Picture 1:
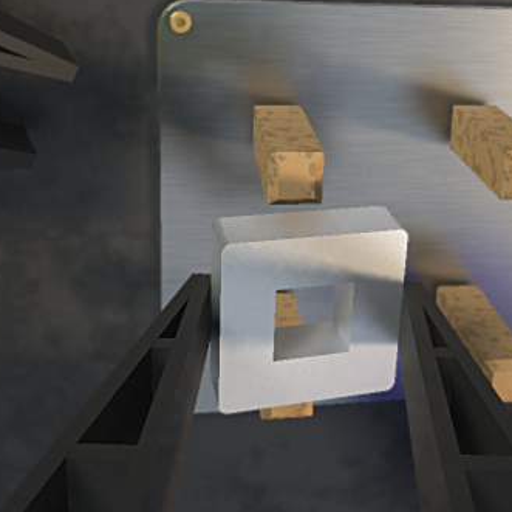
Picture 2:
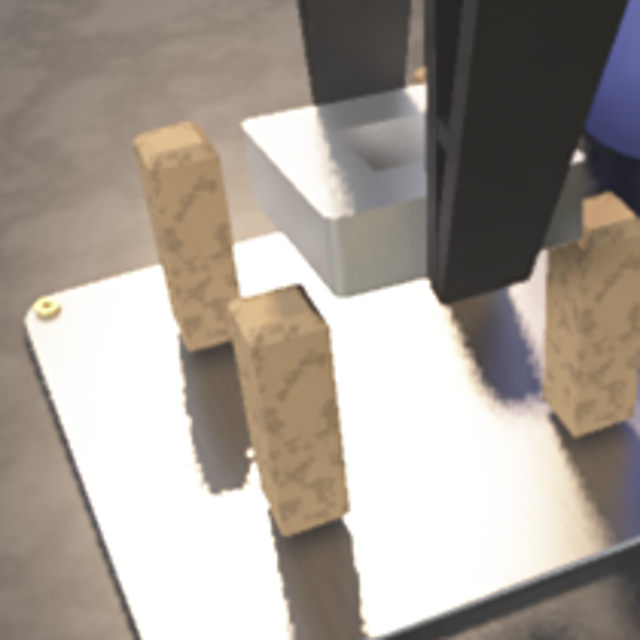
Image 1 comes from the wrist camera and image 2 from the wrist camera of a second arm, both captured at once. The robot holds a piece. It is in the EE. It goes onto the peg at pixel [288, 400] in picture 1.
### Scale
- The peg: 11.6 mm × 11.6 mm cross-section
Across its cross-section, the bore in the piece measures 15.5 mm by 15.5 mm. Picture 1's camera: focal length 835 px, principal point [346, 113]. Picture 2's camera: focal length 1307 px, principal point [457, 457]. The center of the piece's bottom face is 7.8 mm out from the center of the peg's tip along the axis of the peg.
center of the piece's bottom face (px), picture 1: [298, 291]
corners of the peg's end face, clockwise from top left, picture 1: [272, 386], [306, 384], [304, 414], [271, 416]
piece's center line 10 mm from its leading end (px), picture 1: [311, 317]
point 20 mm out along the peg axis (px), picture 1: [300, 459]
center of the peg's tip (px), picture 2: [600, 210]
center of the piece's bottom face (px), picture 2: [412, 218]
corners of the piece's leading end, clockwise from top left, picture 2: [250, 197], [473, 148], [587, 240], [336, 304]
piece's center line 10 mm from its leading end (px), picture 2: [407, 151]
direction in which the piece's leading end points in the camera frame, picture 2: [0.04, 0.81, 0.59]
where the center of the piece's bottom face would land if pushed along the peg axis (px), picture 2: [414, 263]
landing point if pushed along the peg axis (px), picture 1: [293, 274]

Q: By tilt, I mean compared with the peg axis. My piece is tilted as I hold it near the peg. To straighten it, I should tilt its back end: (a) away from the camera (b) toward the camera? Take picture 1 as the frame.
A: b

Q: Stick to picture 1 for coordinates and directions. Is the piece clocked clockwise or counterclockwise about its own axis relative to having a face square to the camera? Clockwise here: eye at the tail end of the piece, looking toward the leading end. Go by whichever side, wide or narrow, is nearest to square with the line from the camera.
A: clockwise

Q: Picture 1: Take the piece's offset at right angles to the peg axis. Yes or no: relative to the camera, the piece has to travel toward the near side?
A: No

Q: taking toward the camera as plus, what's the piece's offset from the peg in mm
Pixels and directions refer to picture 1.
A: +30 mm
